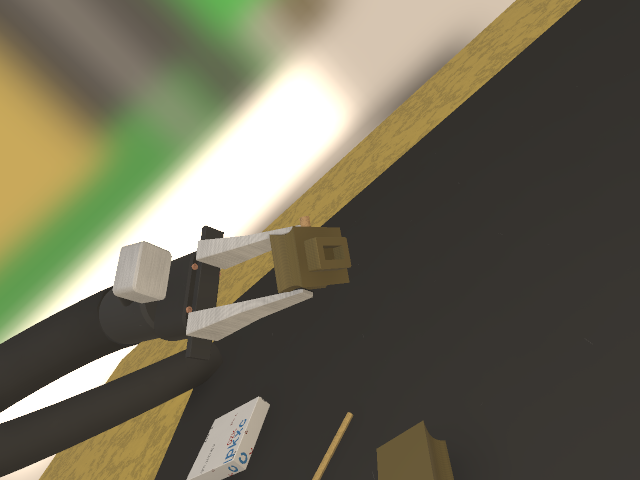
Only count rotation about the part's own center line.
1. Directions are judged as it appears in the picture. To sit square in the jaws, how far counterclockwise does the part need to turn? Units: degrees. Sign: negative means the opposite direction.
-17.7
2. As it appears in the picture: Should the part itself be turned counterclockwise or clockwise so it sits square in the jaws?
Clockwise
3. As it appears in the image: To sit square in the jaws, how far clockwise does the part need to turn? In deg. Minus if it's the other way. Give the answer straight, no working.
17.7
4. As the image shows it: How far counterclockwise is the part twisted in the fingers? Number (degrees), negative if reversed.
17.7
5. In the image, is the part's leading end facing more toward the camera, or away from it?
Toward
